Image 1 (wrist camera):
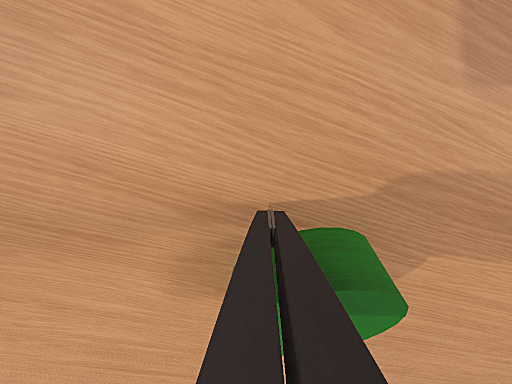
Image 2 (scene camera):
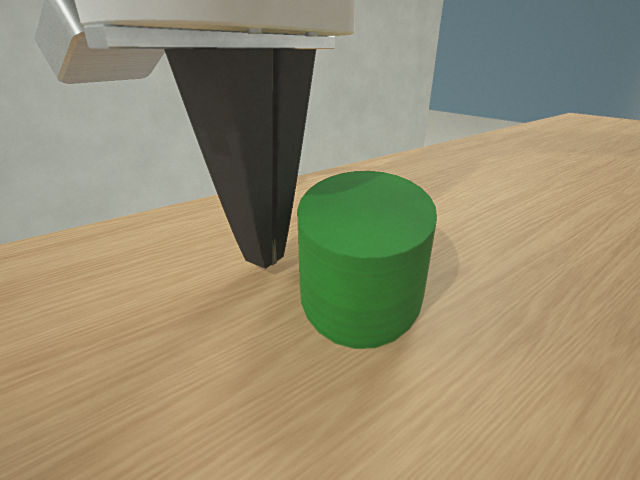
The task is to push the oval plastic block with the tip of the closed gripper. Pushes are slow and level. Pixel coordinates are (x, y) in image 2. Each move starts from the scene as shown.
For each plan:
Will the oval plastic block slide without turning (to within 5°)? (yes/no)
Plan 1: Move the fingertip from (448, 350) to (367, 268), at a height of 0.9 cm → yes
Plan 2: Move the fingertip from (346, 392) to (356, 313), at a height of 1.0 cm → yes
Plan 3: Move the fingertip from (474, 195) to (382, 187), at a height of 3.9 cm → no
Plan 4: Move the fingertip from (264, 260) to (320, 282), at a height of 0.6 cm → no
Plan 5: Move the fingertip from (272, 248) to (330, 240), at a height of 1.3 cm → no
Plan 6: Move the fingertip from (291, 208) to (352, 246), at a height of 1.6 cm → yes
